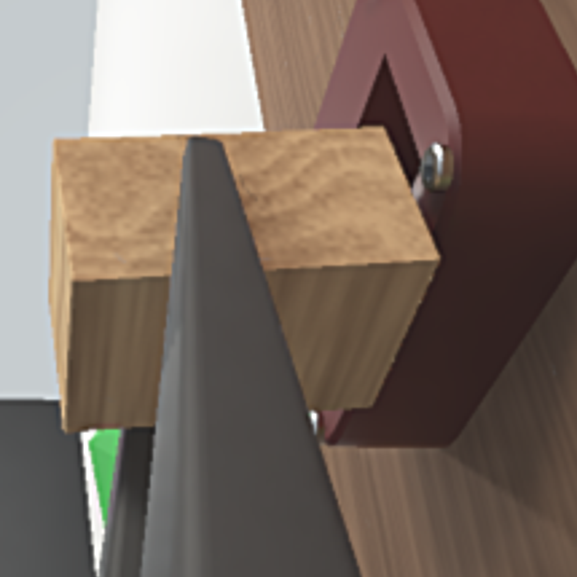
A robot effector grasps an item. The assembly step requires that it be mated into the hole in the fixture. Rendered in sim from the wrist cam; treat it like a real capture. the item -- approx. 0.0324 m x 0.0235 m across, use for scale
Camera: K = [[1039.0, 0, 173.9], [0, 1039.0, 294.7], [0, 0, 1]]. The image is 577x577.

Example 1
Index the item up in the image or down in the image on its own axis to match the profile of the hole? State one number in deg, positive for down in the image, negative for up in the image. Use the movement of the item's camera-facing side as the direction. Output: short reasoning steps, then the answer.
Across its leading end, its midline runs from [356, 210] to [404, 339]
Matched to the hole, that would run from [356, 211] to [405, 338]
So it's rolled about 1° down in the image
Answer: -1
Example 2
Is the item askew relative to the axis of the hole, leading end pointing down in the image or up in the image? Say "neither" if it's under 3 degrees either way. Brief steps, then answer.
Leading end at [379, 272]
30 mm back along its center line: [168, 285]
If it were straight, that would be at [167, 262]
The difference has a component of 21.8 px down in the image
At about 7.44 px/mm, that's 21.8 / 7.44 = 2.9 mm
Its back end leans asin(2.9 / 30) = 6° that way, so its leading end points up in the image
Answer: Up
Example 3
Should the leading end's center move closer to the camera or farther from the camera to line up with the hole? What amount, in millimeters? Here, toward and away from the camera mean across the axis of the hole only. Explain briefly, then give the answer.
Leading end at [379, 272], hole at [368, 189]
Gap along the axis ≈ 3.3 mm
Pushed straight in, it lands at [401, 273]
Its miss has a component of 38.9 px closer to the camera
Scale that way ≈ 2.47 px/mm
Offset = 38.9 / 2.47 = 15.7 mm
Answer: Farther, 15.7 mm
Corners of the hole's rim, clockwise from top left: [385, 52], [422, 164], [352, 319], [326, 209]
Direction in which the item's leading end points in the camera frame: [0.98, -0.06, 0.19]
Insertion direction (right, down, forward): [0.99, 0.04, 0.17]
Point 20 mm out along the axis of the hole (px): [241, 182]
